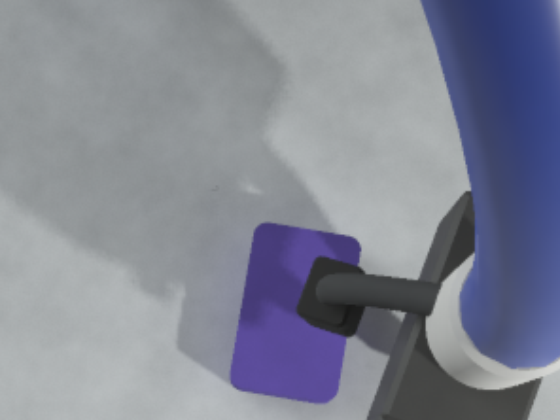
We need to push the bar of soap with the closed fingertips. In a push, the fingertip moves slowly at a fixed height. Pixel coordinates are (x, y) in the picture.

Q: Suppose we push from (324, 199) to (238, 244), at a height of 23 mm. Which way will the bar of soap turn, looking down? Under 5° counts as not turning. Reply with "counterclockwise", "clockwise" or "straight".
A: counterclockwise

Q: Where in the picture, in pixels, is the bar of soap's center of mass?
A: (294, 314)

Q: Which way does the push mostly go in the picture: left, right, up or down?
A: left
